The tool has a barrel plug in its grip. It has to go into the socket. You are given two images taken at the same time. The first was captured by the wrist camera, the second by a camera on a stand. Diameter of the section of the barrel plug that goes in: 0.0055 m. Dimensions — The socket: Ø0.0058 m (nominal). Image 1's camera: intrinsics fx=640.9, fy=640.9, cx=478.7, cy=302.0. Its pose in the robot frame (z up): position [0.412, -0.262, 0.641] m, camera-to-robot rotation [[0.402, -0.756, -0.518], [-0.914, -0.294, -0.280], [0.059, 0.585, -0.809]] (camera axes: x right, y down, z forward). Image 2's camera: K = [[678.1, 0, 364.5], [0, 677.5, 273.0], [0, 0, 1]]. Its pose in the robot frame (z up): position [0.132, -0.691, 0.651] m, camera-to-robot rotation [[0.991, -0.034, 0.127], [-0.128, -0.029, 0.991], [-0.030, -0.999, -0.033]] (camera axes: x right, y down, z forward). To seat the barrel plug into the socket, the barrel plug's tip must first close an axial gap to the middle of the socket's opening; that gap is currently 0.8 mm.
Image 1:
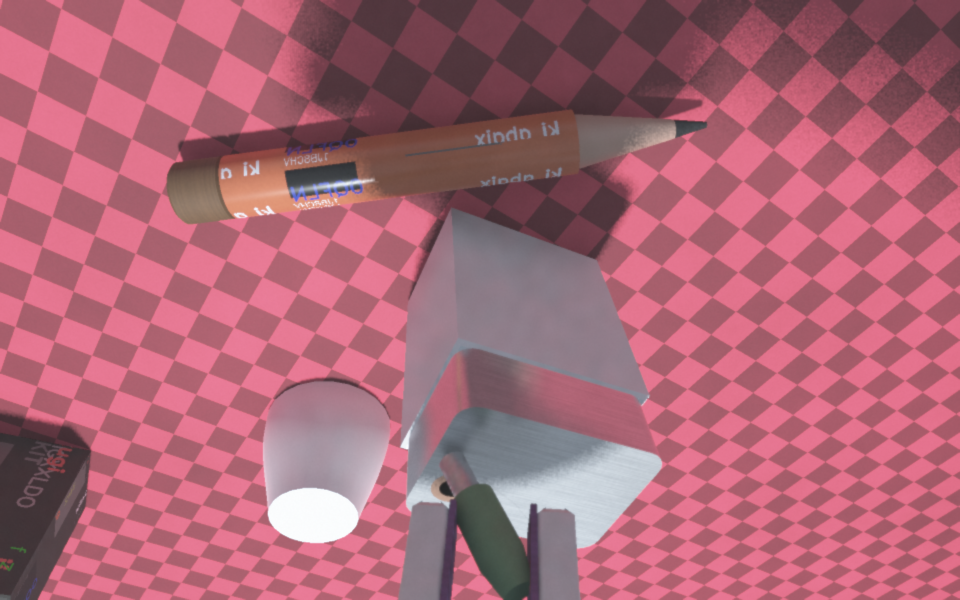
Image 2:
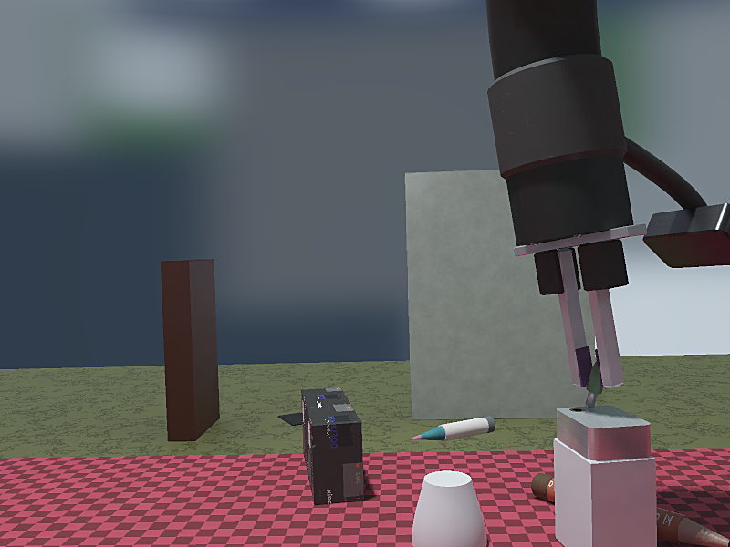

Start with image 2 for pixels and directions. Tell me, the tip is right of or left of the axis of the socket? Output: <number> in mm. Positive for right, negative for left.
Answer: 7.0
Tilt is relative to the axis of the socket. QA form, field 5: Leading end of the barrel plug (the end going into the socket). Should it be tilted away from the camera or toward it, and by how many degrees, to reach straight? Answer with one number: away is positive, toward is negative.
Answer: -15°
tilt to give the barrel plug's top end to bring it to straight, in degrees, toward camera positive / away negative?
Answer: -15°
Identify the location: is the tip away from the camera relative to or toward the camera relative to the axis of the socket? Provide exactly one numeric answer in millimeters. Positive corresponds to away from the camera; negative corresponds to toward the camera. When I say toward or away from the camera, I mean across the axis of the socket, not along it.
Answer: 8.2
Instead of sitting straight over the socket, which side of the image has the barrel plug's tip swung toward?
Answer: Left
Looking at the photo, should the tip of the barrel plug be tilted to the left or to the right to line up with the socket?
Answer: To the right.
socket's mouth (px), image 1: [452, 488]
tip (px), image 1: [450, 458]
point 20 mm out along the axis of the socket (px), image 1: [454, 573]
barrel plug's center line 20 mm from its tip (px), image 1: [491, 538]
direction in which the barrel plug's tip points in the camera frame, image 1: [-0.41, -0.56, 0.72]
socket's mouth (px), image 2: [577, 410]
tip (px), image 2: [589, 406]
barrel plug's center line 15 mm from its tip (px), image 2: [595, 384]
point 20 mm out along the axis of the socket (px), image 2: [576, 376]
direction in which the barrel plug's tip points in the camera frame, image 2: [-0.13, 0.93, 0.35]
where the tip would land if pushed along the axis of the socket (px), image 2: [589, 407]
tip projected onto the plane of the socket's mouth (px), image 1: [450, 455]
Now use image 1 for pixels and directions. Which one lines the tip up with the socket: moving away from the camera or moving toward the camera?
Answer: away
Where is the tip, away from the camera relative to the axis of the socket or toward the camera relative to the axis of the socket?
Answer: toward
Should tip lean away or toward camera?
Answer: away
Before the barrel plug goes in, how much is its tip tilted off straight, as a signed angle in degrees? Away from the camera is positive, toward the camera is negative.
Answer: -2°
